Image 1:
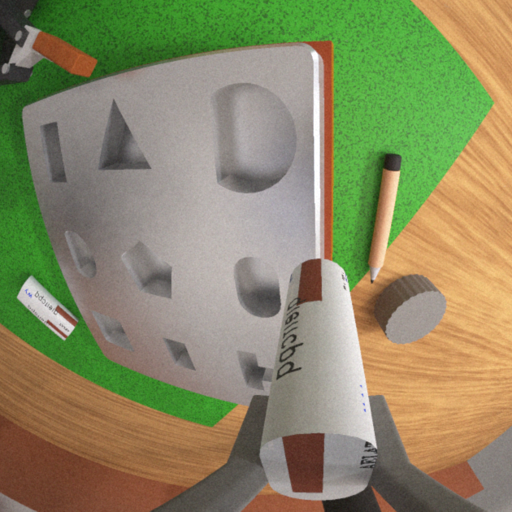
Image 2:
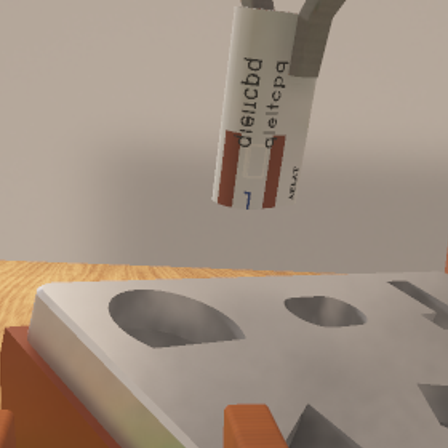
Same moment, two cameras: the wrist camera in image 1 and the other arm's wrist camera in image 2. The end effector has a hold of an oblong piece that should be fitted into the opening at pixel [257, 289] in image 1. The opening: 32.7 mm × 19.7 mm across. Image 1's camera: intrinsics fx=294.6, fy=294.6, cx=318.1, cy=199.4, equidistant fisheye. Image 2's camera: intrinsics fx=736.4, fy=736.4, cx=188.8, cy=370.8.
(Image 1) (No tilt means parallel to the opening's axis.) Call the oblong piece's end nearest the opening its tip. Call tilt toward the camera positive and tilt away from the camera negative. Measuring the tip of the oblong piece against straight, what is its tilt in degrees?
-9°
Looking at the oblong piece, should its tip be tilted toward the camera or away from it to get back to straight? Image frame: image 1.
toward
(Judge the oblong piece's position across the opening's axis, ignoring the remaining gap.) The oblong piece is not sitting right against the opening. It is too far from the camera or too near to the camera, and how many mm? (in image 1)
Too near to the camera, by 26.6 mm.
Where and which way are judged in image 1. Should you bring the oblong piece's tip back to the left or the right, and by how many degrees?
The right, 5°
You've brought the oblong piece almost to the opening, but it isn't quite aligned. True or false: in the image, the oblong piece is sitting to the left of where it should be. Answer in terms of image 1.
False
